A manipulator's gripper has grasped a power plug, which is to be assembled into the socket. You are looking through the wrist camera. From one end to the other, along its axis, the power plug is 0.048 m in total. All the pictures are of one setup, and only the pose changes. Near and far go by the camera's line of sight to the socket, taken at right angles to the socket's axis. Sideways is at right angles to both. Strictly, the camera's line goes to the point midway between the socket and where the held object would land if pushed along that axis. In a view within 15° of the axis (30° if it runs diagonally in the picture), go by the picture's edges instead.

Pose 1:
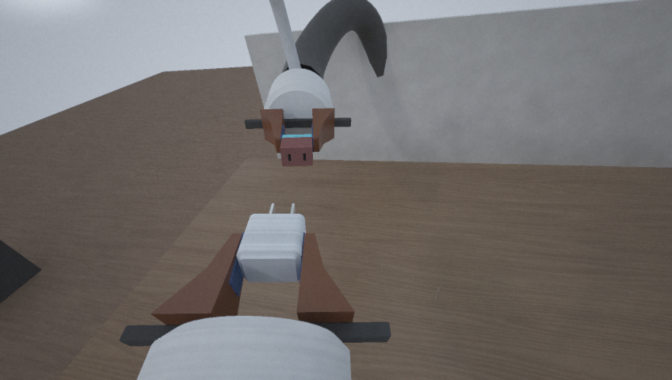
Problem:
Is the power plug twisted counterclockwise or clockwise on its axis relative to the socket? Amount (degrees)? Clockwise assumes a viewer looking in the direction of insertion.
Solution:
0°
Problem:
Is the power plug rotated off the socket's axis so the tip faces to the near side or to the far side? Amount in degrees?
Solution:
far side, 2°
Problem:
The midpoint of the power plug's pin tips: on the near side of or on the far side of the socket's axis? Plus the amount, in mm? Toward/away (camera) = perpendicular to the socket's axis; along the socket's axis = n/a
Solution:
near side, 4.1 mm
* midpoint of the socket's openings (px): (297, 157)
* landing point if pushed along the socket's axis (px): (289, 152)

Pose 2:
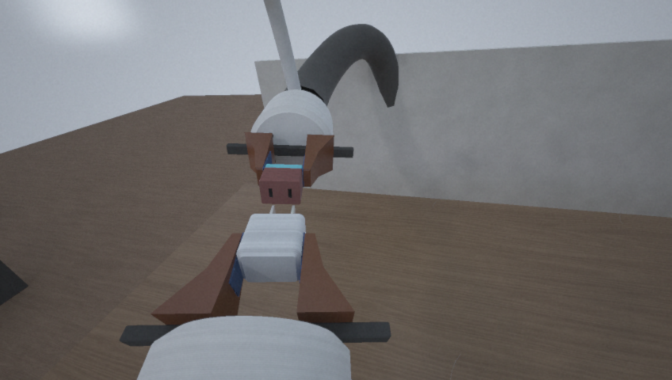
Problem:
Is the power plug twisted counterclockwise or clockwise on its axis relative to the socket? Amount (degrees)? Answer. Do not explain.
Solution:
counterclockwise, 1°
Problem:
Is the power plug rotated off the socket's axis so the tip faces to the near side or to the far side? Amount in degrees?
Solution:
0°
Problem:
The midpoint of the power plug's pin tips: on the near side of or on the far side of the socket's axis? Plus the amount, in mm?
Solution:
far side, 3.1 mm
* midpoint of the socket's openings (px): (280, 193)
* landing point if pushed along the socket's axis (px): (286, 198)

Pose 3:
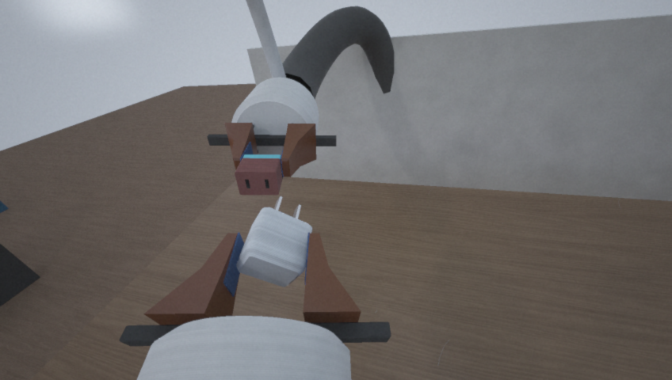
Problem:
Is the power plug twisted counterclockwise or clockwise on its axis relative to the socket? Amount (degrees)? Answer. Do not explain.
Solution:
clockwise, 30°
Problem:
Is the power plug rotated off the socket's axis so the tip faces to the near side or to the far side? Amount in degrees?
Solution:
near side, 8°
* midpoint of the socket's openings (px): (257, 183)
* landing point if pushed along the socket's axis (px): (291, 189)

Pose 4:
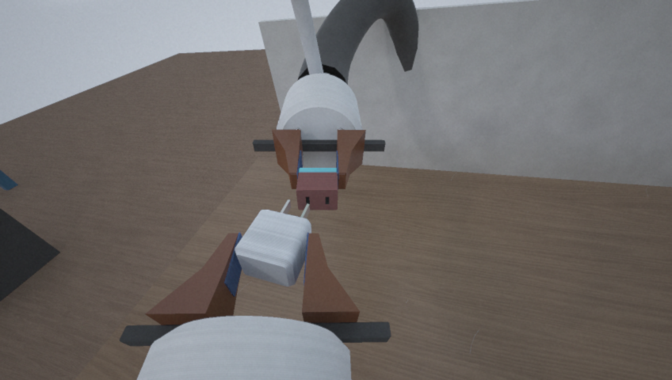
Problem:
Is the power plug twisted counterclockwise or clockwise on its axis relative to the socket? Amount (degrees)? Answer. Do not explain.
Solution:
clockwise, 1°
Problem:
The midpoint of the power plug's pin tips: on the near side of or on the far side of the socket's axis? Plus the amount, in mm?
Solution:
near side, 1.2 mm
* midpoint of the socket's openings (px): (317, 200)
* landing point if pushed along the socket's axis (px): (299, 197)

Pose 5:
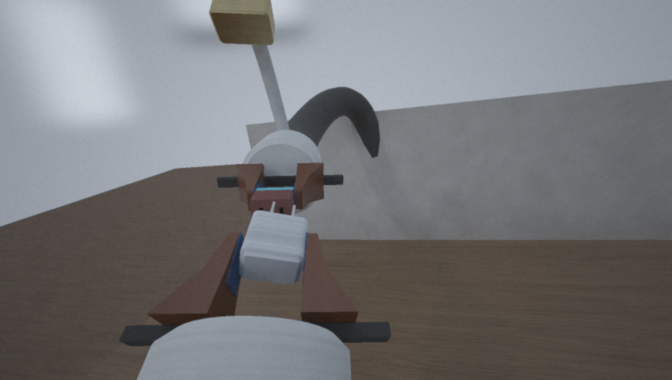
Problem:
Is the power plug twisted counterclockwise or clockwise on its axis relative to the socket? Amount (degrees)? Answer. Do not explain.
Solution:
clockwise, 13°
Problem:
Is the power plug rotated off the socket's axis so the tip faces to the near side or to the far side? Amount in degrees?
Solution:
near side, 18°
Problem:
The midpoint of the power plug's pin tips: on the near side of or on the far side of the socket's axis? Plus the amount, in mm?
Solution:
near side, 7.7 mm
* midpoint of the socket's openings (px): (271, 212)
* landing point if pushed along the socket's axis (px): (284, 205)

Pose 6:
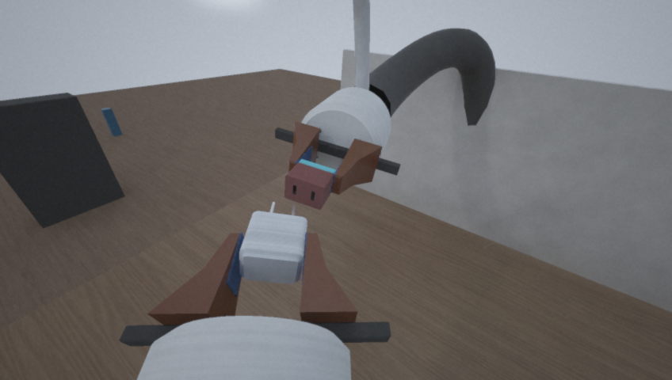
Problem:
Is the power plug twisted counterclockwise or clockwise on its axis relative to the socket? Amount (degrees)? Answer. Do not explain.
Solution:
clockwise, 3°
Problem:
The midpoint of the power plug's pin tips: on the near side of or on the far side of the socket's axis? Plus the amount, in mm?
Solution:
far side, 11.6 mm
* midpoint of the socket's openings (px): (303, 193)
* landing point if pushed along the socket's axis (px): (290, 198)

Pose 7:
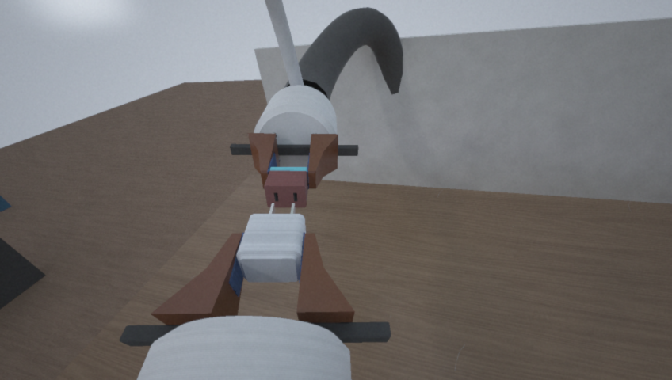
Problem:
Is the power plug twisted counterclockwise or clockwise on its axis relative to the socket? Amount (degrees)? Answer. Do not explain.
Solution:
0°
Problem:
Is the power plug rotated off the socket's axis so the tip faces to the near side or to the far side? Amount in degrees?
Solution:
0°
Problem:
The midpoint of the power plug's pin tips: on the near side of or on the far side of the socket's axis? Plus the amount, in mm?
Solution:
0.0 mm
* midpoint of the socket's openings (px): (285, 197)
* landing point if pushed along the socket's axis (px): (285, 197)

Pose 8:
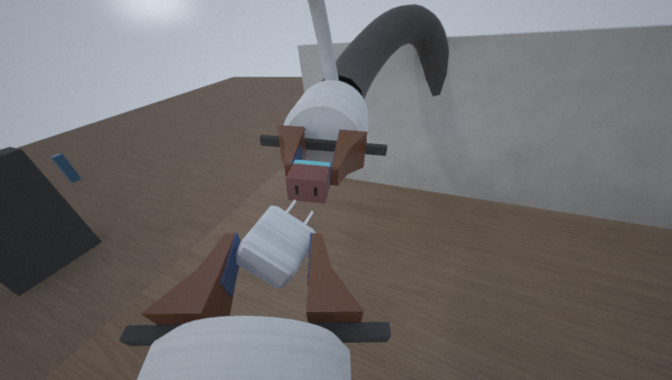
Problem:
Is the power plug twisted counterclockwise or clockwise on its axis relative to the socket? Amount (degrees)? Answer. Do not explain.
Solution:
clockwise, 26°
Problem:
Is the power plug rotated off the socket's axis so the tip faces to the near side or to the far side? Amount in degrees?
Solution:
near side, 4°
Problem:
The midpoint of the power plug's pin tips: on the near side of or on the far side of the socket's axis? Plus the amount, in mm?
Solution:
far side, 4.1 mm
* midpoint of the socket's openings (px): (306, 191)
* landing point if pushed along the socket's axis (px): (306, 196)
